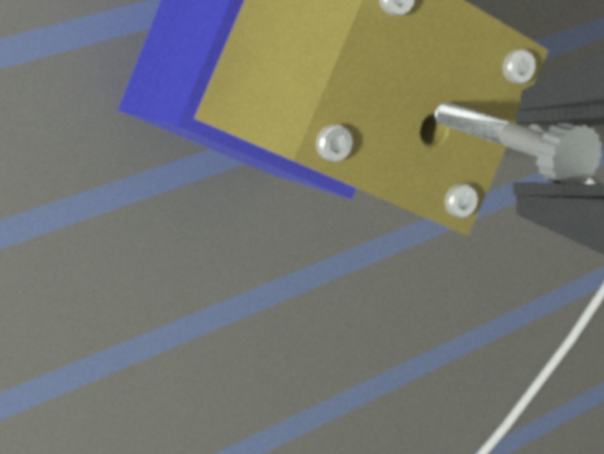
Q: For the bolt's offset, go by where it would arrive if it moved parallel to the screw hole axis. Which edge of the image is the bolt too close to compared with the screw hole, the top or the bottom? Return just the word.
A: top

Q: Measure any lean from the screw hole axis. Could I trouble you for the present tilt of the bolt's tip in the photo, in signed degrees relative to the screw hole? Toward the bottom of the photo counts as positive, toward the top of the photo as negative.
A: -2.1°

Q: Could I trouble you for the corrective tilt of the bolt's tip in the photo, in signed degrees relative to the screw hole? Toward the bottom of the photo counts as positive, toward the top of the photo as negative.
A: +2.1°
